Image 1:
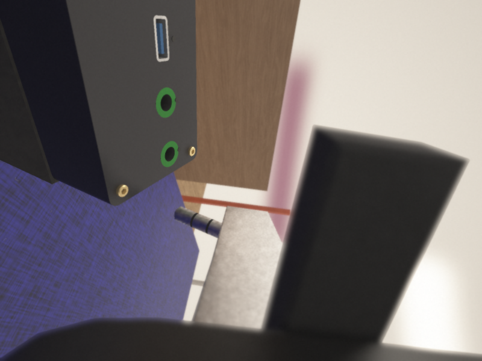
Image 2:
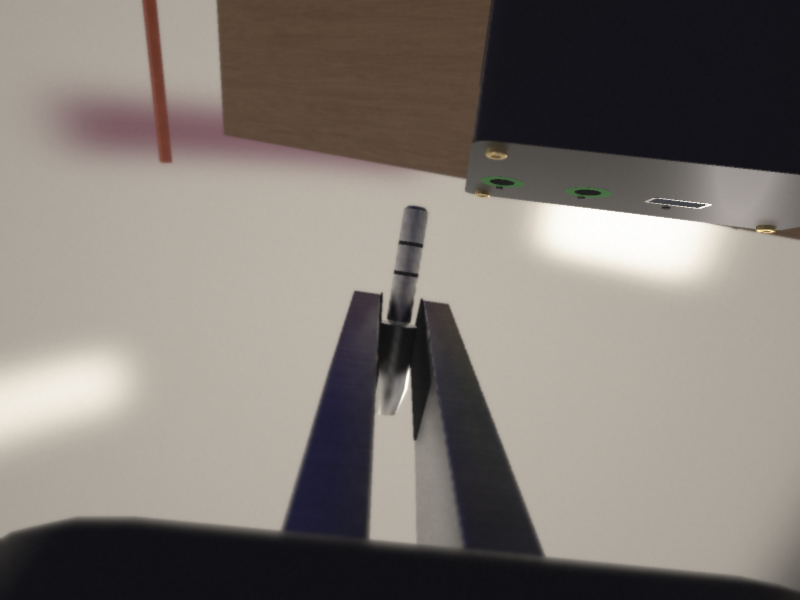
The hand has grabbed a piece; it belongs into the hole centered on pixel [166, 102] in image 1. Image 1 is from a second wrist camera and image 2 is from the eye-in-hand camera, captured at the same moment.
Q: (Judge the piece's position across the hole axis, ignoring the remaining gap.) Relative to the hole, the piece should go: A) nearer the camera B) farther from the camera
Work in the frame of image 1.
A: A
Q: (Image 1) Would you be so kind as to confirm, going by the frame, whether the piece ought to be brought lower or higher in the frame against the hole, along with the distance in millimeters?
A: Higher, 41.7 mm
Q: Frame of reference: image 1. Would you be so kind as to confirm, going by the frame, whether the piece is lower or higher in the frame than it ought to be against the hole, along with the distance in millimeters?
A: Lower, 41.7 mm
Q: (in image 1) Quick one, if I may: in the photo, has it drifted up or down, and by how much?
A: Down, 41.7 mm
